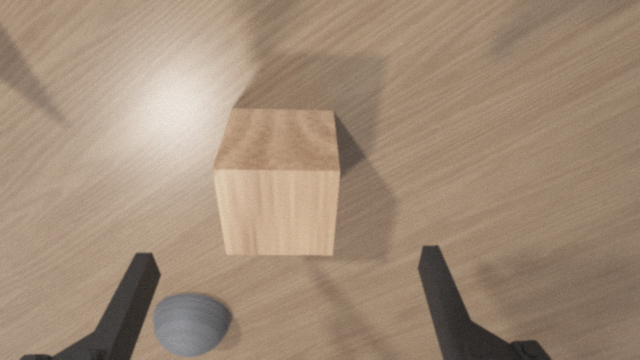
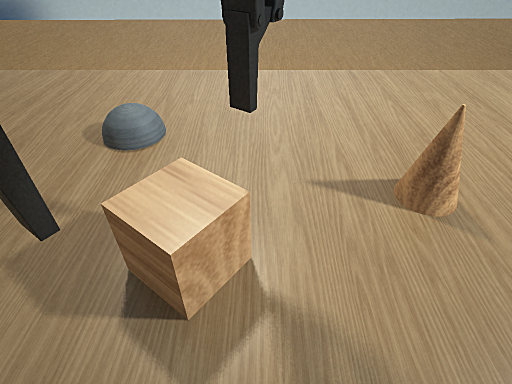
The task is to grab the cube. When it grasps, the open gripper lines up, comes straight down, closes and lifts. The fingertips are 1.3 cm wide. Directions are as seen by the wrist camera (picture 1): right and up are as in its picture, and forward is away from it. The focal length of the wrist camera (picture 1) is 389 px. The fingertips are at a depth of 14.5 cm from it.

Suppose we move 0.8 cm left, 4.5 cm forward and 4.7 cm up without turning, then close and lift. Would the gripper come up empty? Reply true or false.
false

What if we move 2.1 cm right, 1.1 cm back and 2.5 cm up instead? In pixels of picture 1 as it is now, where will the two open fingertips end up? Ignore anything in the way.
(205, 197) and (490, 191)

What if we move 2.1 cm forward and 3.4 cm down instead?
(177, 333) and (407, 327)

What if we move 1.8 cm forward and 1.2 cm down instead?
(175, 282) and (409, 276)

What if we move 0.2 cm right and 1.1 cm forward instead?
(172, 258) and (417, 252)

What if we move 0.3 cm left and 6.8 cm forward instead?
(202, 237) and (382, 232)

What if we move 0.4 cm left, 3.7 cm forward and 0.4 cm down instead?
(182, 255) and (392, 250)

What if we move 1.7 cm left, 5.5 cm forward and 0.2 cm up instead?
(167, 236) and (358, 231)
